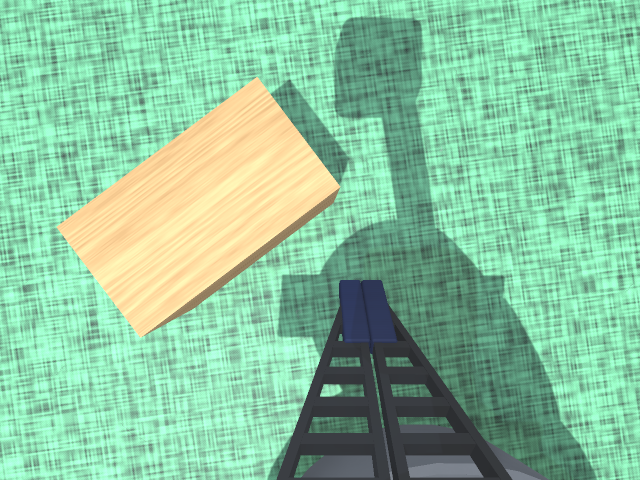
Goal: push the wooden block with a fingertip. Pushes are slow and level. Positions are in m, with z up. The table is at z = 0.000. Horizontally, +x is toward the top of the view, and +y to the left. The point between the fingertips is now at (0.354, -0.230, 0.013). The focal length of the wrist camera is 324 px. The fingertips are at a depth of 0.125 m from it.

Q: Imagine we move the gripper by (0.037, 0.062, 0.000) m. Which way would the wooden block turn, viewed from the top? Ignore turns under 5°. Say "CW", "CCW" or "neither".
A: CCW
